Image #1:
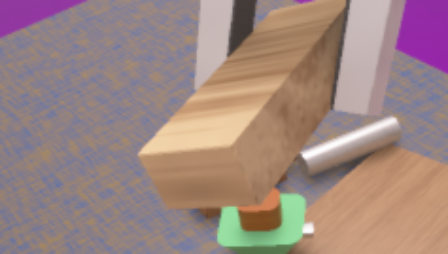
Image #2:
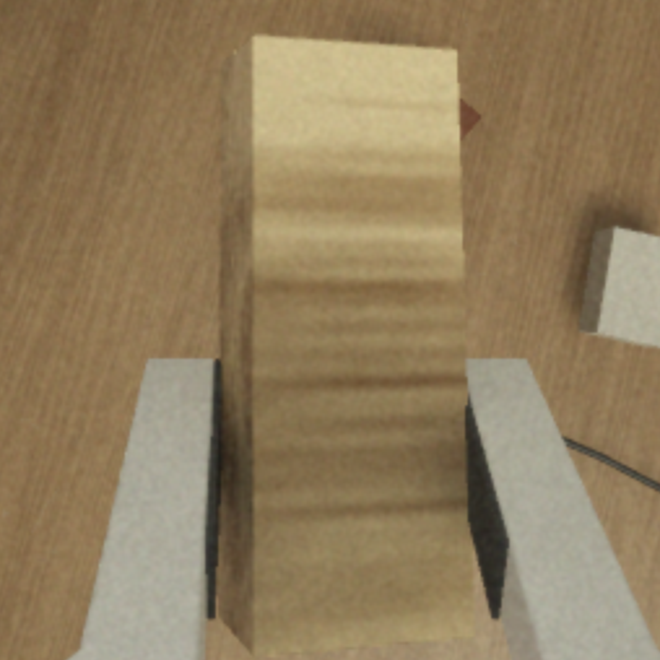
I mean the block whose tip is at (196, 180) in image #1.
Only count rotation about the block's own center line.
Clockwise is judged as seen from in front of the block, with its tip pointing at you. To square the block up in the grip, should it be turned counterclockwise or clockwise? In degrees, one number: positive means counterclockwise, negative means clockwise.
-16
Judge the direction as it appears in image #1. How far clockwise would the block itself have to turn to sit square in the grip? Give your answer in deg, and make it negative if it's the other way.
16
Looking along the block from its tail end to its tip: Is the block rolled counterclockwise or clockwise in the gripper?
clockwise
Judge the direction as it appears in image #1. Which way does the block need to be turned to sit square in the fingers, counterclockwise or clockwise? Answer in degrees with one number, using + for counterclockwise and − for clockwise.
-16
